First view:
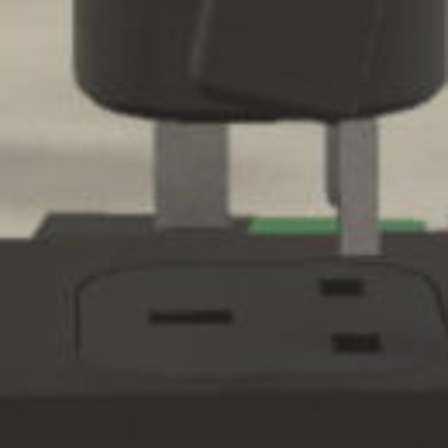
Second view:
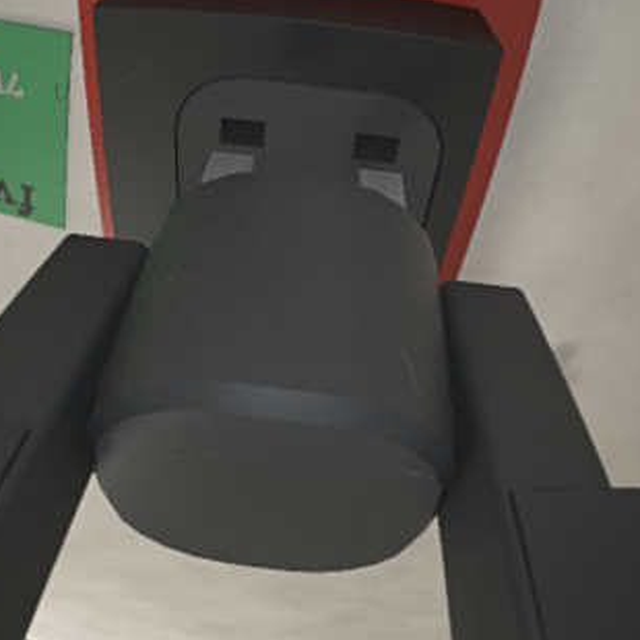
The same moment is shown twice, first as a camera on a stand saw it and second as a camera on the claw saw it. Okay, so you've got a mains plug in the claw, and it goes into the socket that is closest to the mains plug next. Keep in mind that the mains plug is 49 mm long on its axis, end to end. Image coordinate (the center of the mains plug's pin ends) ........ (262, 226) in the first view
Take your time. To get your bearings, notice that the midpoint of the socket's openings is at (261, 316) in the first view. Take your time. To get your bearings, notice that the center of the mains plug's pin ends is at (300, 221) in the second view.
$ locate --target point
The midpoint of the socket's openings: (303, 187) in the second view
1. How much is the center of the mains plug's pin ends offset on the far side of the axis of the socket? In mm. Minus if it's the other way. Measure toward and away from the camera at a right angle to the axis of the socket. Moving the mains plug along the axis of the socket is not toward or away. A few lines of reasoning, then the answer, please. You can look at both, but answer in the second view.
The second view: tip at (300, 221), socket at (303, 187)
The first view: tip at (262, 226), socket at (261, 316)
Let g be the gap along the axis, d the offset away from the second view's camera, and s the offset to the right in the second view
s ≈ 0.1 mm
In the second view it looks 5.4 mm out along the axis: 0.57 g + 0.82 d = 5.4
In the first view it looks 9.5 mm out along the axis: 0.96 g - 0.01 d - 0.27 s = 9.5
Solving: g = 9.9 mm, d = -0.3 mm
Answer: -0.3
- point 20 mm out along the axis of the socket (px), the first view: (258, 133)
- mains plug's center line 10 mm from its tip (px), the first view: (260, 135)
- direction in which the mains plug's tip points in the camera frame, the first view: [0.02, 0.99, 0.11]
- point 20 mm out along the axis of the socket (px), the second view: (294, 264)
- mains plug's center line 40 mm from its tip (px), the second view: (272, 438)
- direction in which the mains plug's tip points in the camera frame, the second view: [0.11, -0.64, 0.76]
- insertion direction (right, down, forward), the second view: [0.11, -0.64, 0.76]
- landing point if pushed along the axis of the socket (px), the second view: (304, 186)
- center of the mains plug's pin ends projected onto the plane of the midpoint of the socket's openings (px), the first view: (263, 316)
